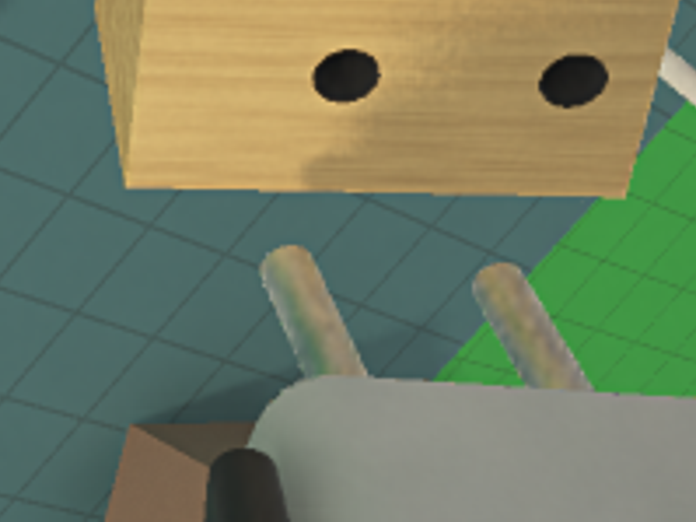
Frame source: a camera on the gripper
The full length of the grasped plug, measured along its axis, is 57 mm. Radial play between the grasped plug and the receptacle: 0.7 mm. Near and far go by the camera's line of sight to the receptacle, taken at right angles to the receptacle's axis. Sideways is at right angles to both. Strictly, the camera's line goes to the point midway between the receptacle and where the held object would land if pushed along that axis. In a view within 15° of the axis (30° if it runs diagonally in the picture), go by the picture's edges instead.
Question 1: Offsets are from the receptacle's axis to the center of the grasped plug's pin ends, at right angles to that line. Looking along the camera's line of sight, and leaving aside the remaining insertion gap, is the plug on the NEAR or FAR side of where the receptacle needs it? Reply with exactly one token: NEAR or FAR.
FAR

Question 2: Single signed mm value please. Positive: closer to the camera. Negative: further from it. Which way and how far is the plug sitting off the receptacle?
-8.7

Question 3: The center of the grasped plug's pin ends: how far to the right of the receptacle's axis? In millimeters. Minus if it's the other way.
-11.0

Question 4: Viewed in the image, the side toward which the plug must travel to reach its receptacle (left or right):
Right

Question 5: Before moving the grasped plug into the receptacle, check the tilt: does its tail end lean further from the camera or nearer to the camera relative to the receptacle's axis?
Further

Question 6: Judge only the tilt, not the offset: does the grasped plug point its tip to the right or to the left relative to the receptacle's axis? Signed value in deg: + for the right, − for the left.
-7

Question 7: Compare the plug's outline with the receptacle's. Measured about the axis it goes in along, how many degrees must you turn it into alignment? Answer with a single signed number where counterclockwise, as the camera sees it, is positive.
+12 degrees

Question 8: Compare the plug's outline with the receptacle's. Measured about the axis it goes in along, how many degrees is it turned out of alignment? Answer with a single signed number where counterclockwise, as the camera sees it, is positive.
-12 degrees

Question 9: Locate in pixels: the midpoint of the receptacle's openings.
(459, 78)

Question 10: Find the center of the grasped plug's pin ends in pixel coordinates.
(390, 270)

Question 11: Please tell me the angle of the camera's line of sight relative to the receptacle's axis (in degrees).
42 degrees

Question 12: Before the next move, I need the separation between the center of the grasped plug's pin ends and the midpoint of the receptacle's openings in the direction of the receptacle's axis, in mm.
8.9 mm

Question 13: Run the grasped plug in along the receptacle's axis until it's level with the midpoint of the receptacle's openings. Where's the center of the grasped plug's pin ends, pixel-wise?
(364, 192)
